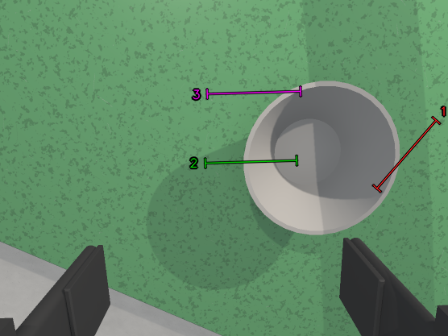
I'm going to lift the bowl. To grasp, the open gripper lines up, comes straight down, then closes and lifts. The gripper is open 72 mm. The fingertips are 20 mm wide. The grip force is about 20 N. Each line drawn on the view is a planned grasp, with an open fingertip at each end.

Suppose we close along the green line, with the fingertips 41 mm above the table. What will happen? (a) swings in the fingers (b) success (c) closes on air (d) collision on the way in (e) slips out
a
